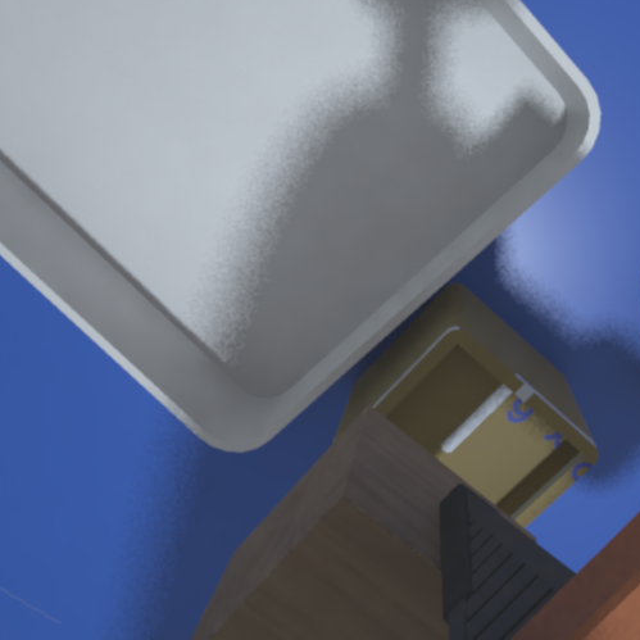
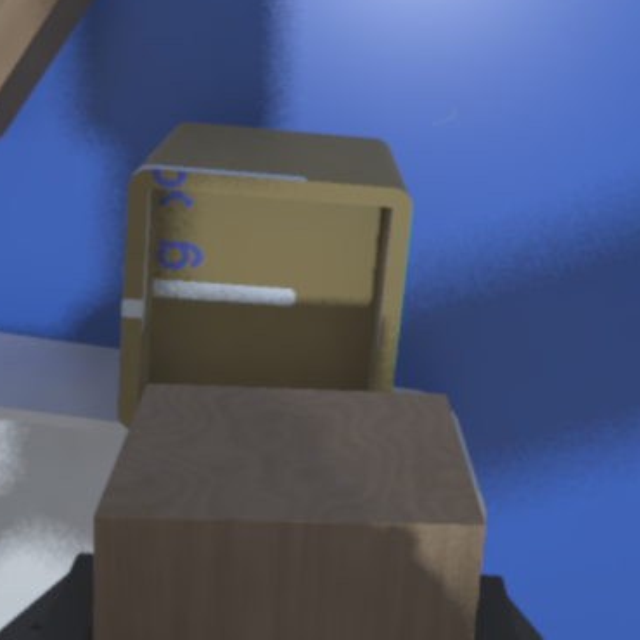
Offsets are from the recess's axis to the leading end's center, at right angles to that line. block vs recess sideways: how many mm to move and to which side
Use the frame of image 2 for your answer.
7.3 mm, left
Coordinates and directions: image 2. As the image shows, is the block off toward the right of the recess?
Yes
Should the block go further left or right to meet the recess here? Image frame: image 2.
left
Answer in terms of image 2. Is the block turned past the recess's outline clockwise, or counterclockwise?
counterclockwise
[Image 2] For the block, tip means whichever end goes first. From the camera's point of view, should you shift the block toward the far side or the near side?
The near side
